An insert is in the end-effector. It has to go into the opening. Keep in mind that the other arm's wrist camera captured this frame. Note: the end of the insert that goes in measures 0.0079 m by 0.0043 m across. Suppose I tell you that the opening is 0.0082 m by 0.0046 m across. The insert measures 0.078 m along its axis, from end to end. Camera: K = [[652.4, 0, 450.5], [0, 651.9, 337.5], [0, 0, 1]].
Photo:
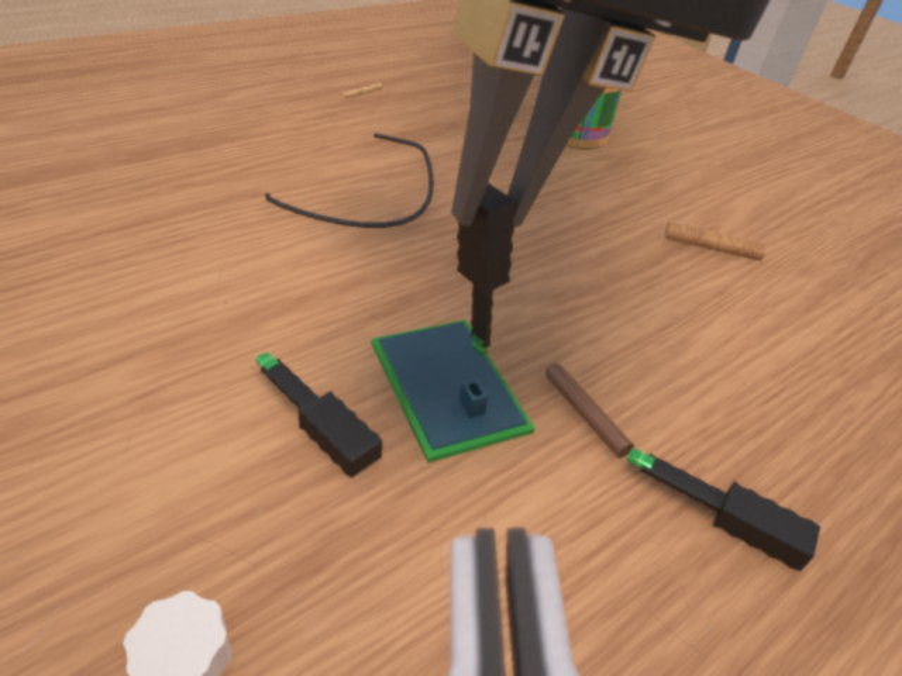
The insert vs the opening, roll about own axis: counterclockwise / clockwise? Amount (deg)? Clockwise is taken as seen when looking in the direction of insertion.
Counterclockwise, 14°

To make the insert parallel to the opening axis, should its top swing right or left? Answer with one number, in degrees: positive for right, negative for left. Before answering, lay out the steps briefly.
Tip at (480, 352)
50 mm back along its center line: (483, 259)
If it were straight, that would be at (498, 256)
The difference has a component of 13.2 px left
At about 2.69 px/mm, that's 13.2 / 2.69 = 4.9 mm
Its top leans asin(4.9 / 50) = 6° that way, so its tip points right
Answer: 6

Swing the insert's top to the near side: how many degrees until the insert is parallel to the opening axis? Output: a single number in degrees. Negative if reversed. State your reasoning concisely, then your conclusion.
Tip at (480, 352)
50 mm back along its center line: (483, 259)
If it were straight, that would be at (498, 256)
The difference has a component of 4.8 px to the near side
At about 1.54 px/mm, that's 4.8 / 1.54 = 3.1 mm
Its top leans asin(3.1 / 50) = 4° that way, so its tip points to the far side
Answer: -4

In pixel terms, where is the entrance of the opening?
(475, 389)

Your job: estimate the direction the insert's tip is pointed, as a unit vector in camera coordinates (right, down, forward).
[0.00, 0.71, 0.71]

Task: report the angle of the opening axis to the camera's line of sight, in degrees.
44°

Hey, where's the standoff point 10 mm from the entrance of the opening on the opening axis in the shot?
(478, 373)

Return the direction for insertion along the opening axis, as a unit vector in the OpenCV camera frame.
[-0.10, 0.73, 0.67]

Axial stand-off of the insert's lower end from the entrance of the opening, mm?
21.1 mm

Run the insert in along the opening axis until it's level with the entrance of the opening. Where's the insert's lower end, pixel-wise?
(473, 386)

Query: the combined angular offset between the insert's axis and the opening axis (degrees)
7°
